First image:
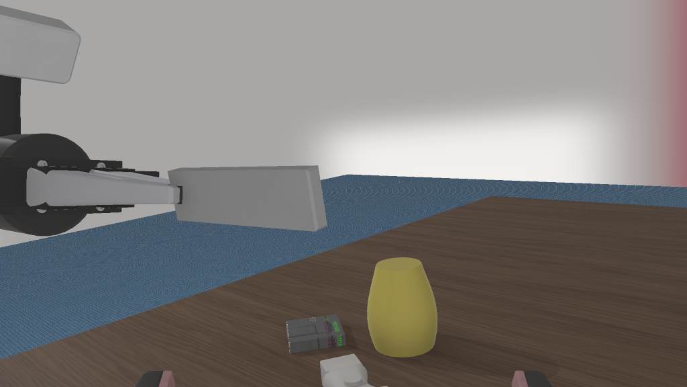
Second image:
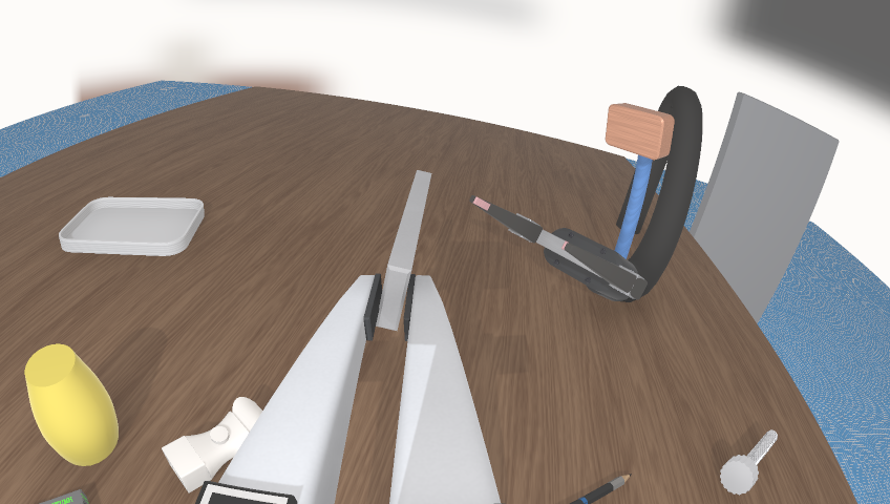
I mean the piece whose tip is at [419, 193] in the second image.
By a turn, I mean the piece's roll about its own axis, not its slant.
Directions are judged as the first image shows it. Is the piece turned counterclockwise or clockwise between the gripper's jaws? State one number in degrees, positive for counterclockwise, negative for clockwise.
14

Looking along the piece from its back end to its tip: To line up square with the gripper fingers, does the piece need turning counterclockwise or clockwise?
counterclockwise

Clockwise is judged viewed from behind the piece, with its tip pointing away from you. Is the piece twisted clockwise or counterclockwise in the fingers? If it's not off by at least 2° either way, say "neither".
clockwise

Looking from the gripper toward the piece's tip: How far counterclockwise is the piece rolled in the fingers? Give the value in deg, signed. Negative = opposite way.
-14
